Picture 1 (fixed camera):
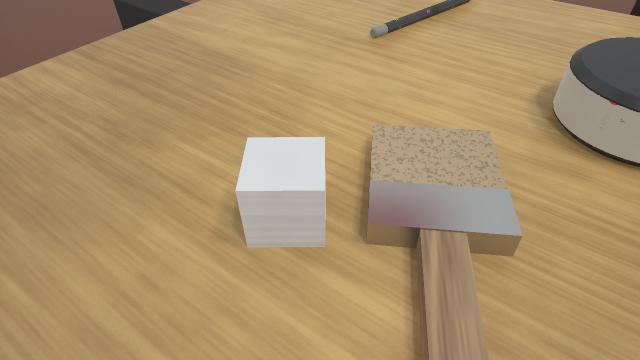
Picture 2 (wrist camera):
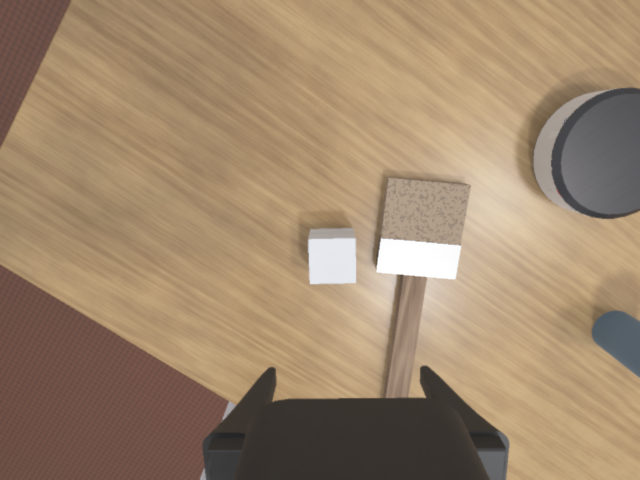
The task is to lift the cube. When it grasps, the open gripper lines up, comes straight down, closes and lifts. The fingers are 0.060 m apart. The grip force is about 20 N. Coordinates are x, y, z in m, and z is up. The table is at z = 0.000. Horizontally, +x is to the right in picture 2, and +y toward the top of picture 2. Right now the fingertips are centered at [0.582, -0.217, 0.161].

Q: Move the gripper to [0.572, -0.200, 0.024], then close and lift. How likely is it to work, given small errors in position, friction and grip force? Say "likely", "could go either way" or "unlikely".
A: likely

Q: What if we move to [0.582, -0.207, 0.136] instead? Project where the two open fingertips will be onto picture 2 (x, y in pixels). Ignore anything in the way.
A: [282, 328] and [410, 326]

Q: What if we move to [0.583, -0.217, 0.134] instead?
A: [285, 344] and [410, 343]

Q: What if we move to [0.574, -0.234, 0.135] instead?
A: [266, 378] and [389, 377]
